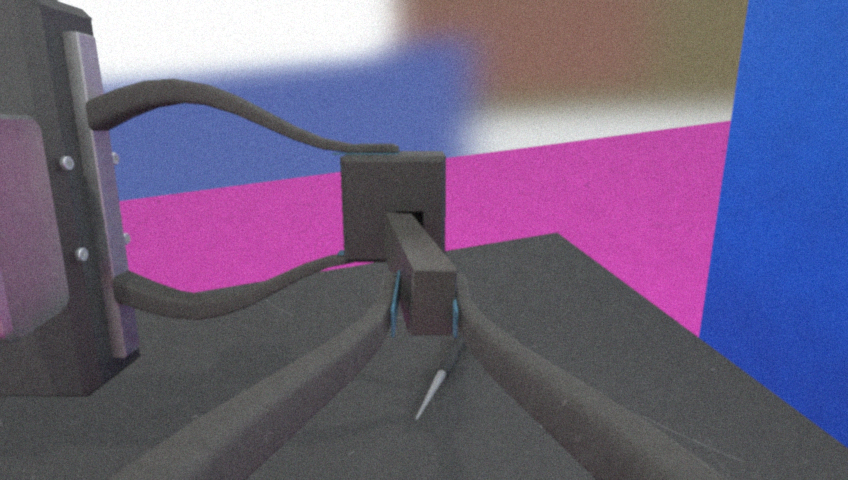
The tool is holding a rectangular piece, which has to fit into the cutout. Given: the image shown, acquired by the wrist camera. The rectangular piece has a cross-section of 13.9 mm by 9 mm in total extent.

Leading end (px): [397, 232]
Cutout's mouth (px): [410, 231]
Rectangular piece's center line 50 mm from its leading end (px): [415, 268]
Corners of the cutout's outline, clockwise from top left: [396, 212], [422, 212], [423, 250], [397, 251]
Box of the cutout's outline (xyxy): [396, 212, 423, 251]
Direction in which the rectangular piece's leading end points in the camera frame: [-0.15, -0.18, 0.97]
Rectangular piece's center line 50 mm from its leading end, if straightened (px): [385, 274]
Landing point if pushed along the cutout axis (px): [397, 232]
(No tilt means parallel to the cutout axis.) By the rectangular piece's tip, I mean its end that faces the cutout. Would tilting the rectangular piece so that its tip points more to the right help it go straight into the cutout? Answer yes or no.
yes
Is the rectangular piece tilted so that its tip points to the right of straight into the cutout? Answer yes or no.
no
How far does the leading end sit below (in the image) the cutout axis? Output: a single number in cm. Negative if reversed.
0.01
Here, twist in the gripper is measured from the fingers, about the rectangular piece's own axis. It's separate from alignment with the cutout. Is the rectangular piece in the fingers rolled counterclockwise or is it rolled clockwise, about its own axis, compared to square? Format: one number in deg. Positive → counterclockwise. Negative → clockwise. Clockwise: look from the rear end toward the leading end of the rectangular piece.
-3
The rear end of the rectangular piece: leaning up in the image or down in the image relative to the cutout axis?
Up
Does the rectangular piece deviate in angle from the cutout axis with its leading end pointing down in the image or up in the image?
Down
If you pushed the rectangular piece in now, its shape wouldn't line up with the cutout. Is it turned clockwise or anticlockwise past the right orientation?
It's turned clockwise past it.
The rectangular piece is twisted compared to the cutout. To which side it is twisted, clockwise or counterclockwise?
Clockwise
